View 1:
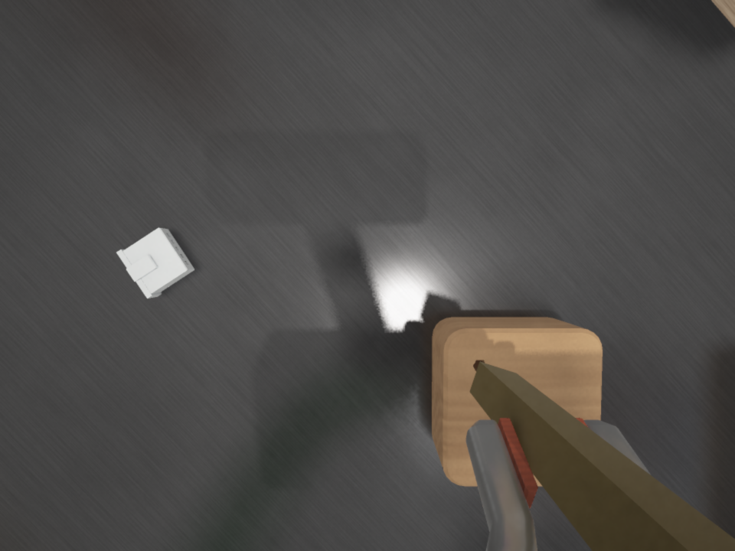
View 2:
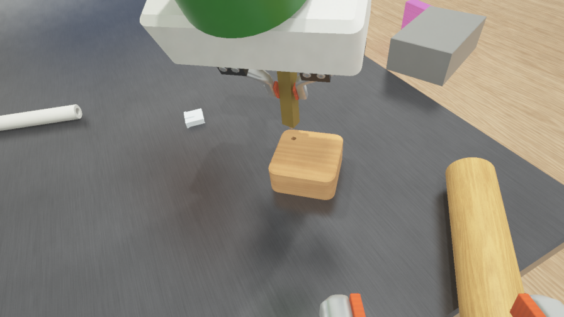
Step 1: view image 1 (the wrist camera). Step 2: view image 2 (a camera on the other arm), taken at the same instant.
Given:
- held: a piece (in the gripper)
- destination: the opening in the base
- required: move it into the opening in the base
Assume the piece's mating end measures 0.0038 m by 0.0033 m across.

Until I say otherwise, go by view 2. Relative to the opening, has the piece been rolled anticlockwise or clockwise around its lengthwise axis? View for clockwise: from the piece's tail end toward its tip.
Clockwise
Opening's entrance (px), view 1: (479, 366)
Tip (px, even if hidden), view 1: (487, 376)
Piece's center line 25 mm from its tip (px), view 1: (526, 415)
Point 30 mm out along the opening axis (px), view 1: (519, 405)
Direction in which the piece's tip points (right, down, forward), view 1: [-0.01, -0.03, 1.00]
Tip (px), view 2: (291, 127)
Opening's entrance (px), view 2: (293, 138)
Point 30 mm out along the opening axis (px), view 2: (291, 108)
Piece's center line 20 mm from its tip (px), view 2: (289, 106)
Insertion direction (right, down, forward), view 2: [0.09, 0.70, 0.71]
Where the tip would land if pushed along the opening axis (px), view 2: (292, 137)
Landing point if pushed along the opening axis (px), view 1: (475, 365)
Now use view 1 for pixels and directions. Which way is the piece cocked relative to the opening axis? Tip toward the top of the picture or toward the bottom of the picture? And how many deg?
0 degrees
